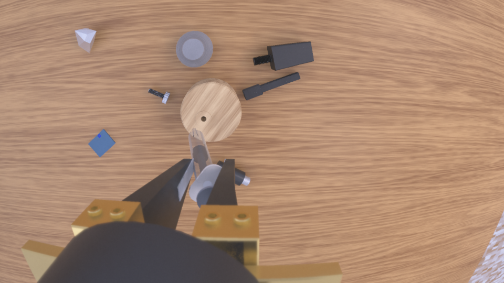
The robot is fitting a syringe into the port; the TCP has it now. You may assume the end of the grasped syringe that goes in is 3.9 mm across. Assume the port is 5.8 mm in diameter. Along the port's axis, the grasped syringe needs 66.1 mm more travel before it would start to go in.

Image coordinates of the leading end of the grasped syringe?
(194, 129)

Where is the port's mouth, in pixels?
(203, 119)

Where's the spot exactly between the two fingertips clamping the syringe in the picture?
(209, 164)

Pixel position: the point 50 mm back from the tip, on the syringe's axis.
(199, 153)

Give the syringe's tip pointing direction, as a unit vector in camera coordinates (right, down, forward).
[-0.26, -0.34, 0.90]

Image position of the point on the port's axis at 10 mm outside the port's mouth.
(203, 121)

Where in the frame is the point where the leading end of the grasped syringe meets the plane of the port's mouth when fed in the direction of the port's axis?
(198, 111)

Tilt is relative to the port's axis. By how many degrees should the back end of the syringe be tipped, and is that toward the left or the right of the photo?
8°, toward the left.

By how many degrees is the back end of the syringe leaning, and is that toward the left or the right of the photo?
8°, toward the right.

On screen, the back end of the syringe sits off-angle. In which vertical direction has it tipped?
Down

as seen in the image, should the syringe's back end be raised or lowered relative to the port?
it should be raised.

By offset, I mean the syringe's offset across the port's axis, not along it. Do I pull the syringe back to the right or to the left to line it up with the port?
right

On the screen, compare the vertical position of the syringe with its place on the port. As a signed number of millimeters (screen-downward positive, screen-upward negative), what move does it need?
+8.3 mm
